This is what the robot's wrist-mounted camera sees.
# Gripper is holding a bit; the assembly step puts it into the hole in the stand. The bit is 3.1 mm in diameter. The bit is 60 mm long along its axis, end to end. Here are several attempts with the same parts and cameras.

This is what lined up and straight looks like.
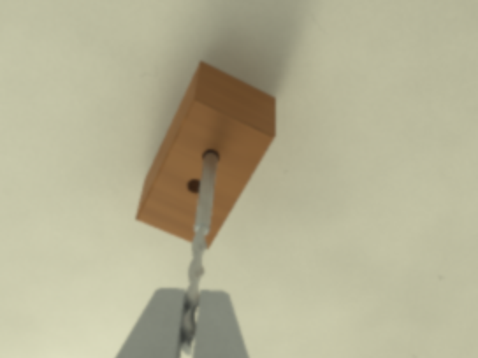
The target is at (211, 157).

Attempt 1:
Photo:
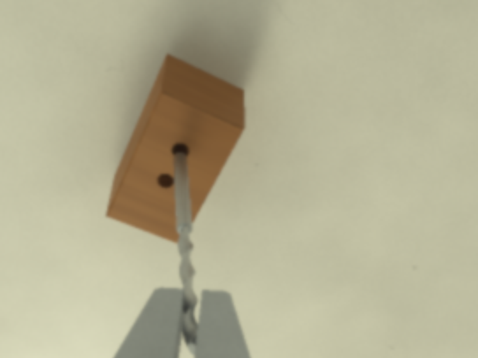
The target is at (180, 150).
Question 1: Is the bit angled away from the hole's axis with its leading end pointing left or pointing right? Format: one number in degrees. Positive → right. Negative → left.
-5
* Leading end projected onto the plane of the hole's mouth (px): (180, 157)

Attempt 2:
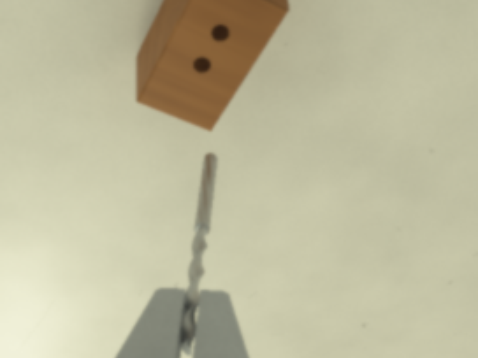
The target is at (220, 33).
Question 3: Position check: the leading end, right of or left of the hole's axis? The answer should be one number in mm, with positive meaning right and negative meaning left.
-4.2
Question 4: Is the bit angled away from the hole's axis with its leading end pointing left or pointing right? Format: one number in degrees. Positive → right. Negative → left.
6
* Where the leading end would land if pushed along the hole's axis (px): (207, 111)

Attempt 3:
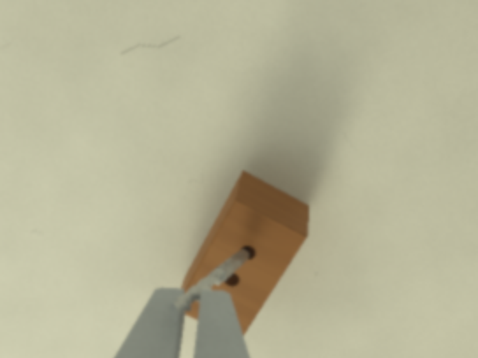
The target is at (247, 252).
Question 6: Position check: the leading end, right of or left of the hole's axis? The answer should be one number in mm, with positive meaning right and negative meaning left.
-1.0
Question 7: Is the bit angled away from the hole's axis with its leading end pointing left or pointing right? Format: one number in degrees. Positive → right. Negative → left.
9
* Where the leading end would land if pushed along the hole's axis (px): (243, 250)

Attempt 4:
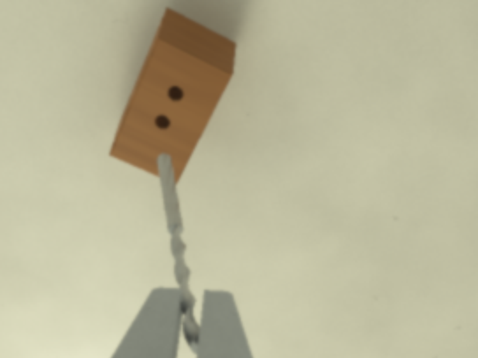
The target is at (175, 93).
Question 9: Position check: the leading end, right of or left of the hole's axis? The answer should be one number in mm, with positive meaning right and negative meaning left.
0.6
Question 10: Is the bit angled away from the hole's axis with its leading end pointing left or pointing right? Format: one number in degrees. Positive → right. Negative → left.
-11
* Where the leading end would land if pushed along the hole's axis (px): (176, 101)

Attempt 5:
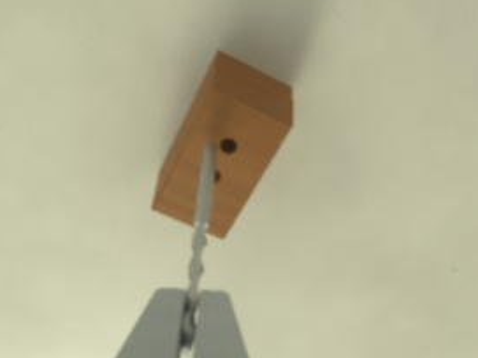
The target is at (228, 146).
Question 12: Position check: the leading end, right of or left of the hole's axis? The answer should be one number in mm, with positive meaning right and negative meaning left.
-3.9
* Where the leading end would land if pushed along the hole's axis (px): (211, 141)

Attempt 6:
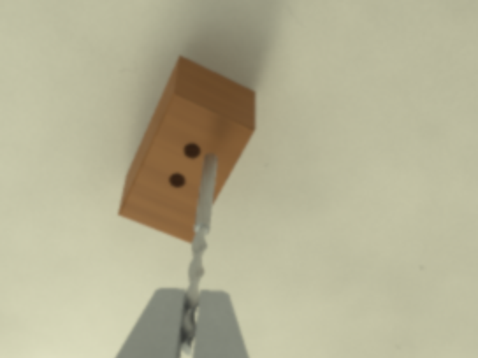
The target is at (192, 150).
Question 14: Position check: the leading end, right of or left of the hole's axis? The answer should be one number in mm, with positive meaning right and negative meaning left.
4.3
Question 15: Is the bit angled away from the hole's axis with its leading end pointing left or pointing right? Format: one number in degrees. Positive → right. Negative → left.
2
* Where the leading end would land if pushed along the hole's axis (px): (211, 152)

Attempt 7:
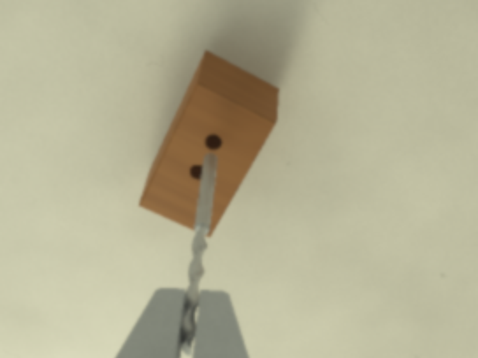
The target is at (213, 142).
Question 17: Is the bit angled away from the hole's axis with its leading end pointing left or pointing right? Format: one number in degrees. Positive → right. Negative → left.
-2
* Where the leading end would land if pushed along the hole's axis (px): (213, 147)
